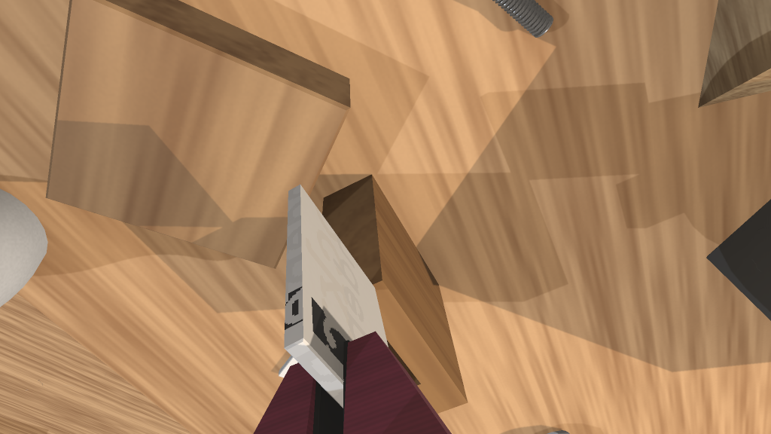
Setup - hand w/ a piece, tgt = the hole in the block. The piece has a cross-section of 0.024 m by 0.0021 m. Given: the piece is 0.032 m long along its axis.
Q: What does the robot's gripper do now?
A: Swing the piece's rear end 5.4° to the left and 2.9° further from the camera, pivoting on its leading end. Shift the piece 9 mm to the right and 28 mm further from the camera. Then push it straight in.
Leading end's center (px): (335, 242)
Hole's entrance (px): (390, 353)
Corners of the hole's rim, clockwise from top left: (355, 318), (366, 313), (421, 384), (410, 387)
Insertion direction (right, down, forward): [-0.07, -0.56, 0.83]
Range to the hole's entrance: 9.7 cm
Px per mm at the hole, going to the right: 5.0
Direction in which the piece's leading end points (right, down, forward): [-0.16, -0.51, 0.85]
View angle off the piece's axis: 33.9°

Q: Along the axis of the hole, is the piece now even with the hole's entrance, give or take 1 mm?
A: Yes
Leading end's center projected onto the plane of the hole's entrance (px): (335, 241)
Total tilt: 6.1°
